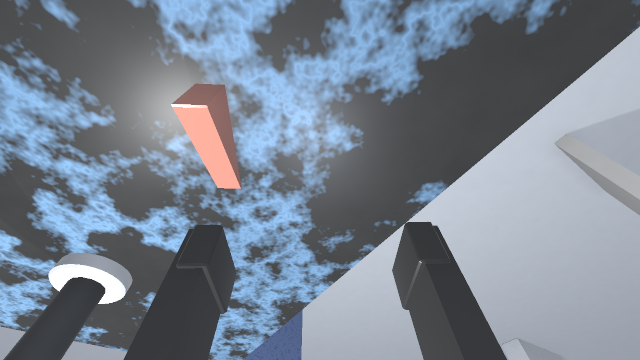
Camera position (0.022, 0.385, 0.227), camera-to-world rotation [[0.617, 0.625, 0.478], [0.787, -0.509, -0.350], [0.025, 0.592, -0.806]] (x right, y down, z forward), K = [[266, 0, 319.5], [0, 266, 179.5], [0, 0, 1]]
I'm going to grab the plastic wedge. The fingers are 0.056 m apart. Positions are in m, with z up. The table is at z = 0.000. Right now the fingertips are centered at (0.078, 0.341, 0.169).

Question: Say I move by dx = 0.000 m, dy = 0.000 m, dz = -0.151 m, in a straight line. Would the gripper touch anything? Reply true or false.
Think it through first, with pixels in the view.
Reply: Path of the gripper's tip: (314, 249) to (313, 97)
Height above the table: 0.169 m to 0.018 m
Nothing is in the way.
Answer: false

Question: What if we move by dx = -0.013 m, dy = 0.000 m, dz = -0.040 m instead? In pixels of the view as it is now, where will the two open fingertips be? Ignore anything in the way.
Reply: (230, 161) and (359, 160)

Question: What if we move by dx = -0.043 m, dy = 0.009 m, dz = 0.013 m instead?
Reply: (83, 181) and (354, 178)

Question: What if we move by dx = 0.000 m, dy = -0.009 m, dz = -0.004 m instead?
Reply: (216, 252) and (373, 249)

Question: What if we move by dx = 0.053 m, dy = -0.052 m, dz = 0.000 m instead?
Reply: (244, 347) and (356, 344)
